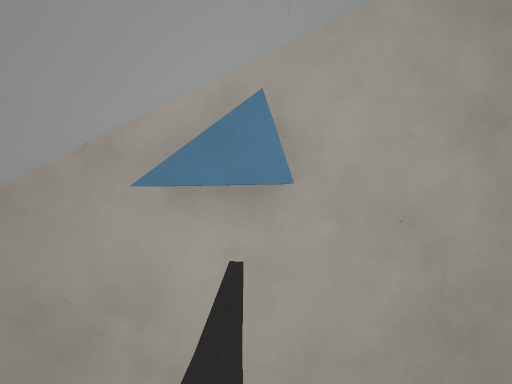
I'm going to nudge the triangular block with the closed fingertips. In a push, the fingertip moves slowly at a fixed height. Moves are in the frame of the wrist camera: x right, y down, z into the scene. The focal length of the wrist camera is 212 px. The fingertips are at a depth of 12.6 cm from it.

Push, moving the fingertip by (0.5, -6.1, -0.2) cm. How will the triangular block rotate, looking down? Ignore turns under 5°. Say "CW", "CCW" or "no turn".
CCW

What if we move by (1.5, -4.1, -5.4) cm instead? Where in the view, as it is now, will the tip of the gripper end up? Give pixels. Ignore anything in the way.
(265, 203)

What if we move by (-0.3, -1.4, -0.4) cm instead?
(230, 245)

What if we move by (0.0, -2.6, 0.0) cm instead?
(236, 223)

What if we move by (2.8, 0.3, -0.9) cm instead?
(285, 278)
